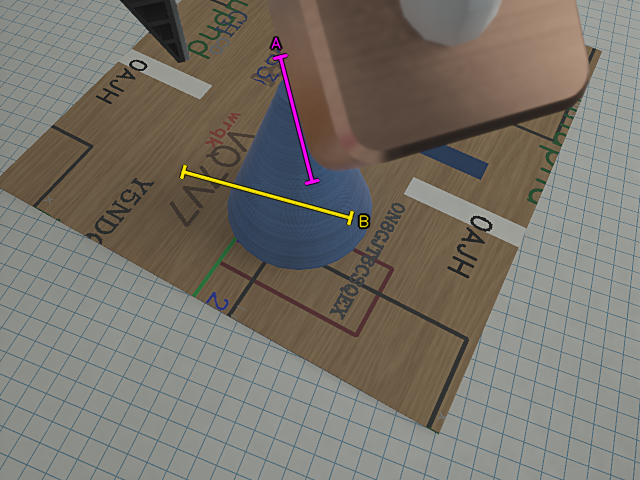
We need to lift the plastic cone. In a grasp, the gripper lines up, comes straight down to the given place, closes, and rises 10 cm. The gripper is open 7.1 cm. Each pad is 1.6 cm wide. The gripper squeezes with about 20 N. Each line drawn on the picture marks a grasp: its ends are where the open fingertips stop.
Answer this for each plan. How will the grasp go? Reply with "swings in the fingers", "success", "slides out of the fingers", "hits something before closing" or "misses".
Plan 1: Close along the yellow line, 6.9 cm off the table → misses
